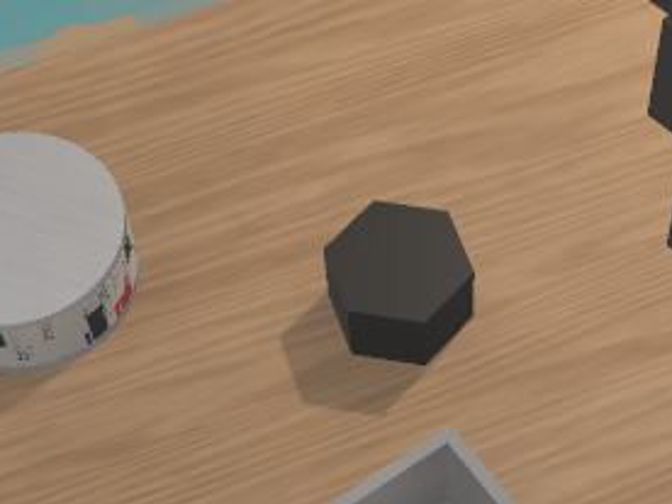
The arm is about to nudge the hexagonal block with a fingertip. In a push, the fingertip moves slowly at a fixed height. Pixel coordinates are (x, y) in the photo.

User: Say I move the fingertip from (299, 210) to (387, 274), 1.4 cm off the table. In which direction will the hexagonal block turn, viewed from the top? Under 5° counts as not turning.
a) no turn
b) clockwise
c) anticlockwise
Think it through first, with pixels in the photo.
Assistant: In the photo, it goes mostly right.
The center of mass is at (399, 283).
The push's line passes through the center of mass.
Pushing right, through the center of mass, slides it with almost no turn.
Answer: a
